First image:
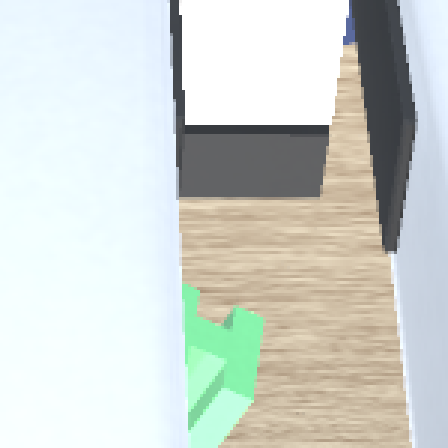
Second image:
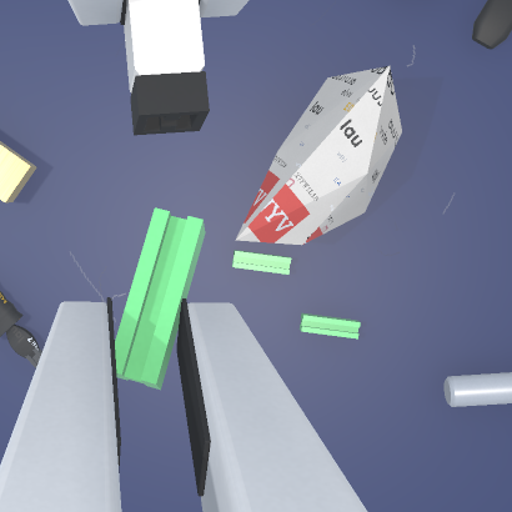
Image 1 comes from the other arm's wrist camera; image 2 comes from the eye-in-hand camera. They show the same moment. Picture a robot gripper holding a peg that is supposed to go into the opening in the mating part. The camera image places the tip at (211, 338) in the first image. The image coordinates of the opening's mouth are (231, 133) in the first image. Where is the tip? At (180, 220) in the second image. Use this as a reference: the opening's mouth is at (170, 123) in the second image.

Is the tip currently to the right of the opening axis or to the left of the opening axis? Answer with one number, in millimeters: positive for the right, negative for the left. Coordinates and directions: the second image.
0.1

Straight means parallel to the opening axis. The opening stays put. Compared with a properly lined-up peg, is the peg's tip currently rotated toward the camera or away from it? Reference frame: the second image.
The tip is rotated 5° away from the camera.

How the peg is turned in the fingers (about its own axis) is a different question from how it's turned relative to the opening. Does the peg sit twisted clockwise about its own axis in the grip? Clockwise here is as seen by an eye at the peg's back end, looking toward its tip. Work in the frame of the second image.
no

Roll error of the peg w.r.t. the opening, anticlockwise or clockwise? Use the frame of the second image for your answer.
anticlockwise

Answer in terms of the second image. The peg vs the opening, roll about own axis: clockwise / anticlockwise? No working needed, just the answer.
anticlockwise

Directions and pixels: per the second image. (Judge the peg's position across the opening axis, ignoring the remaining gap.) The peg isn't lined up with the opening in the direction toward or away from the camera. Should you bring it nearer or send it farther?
Farther

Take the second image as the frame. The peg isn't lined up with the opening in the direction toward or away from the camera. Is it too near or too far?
Too near

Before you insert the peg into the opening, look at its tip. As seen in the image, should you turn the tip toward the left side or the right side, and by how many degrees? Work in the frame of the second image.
The left side, 21 degrees
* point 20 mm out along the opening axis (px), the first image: (210, 322)
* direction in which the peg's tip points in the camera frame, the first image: [0.42, -0.74, -0.52]
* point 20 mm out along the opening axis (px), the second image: (182, 253)
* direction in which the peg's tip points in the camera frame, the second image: [0.29, -0.94, 0.20]
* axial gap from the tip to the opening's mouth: 15.8 mm
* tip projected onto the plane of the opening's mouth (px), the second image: (170, 115)
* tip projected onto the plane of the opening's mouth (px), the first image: (228, 185)

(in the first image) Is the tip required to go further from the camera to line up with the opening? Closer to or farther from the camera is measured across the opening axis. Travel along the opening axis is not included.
yes
